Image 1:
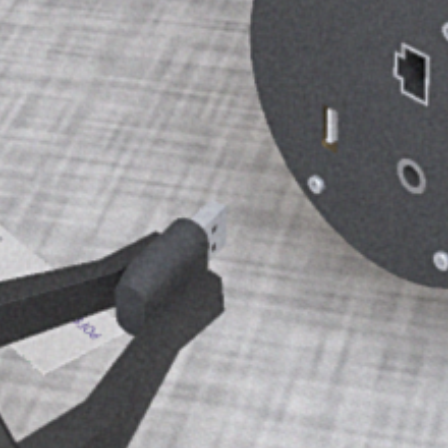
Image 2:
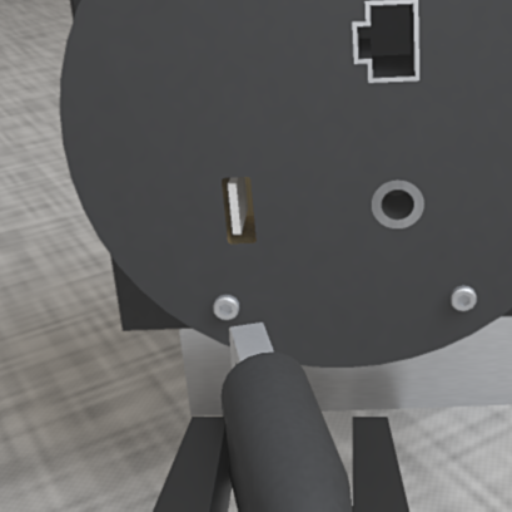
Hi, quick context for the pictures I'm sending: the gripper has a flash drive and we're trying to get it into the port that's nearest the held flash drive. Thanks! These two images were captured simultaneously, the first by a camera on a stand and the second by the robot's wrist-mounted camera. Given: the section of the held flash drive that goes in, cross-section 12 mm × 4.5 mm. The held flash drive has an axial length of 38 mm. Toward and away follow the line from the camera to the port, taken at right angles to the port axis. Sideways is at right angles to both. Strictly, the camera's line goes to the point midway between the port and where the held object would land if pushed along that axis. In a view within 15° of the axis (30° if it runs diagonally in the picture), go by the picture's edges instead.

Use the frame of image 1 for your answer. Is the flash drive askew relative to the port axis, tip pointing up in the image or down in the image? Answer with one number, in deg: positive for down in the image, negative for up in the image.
-12

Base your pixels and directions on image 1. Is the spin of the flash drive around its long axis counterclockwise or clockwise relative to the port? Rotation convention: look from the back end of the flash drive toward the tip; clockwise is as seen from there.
Clockwise

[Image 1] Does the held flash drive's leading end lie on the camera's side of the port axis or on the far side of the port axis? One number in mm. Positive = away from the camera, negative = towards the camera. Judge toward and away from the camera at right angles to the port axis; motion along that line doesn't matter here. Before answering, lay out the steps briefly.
Image 1: tip at [218, 222], port at [329, 128]
Image 2: tip at [248, 363], port at [239, 210]
Let g be the gap along the axis, d the offset away from image 1's camera, and s the offset downward in image 1
s ≈ 6.8 mm
In image 1 it looks 33.4 mm out along the axis: 0.81 g + 0.58 d = 33.4
In image 2 it looks 18.9 mm out along the axis: 0.42 g + 0.82 d + 0.39 s = 18.9
Solving: g = 42.7 mm, d = -2.1 mm
So: -2.1

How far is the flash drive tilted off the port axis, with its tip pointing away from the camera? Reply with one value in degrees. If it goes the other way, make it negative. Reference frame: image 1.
+11
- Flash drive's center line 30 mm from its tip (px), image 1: [148, 291]
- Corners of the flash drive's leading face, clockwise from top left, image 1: [210, 198], [227, 205], [226, 245], [210, 238]
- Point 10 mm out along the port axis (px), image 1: [300, 144]
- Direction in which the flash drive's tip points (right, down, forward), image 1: [0.55, -0.46, 0.70]
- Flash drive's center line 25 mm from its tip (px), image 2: [287, 487]
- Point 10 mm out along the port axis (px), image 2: [231, 235]
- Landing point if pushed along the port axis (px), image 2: [275, 227]
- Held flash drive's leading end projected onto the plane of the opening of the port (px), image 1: [346, 150]

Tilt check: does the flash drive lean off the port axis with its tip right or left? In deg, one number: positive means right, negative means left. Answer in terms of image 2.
-16

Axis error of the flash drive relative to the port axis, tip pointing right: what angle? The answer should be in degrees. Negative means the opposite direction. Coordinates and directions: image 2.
-16

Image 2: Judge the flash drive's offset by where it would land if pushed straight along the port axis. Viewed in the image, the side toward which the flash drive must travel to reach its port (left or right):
Left

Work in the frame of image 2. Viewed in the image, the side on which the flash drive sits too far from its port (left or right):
Right
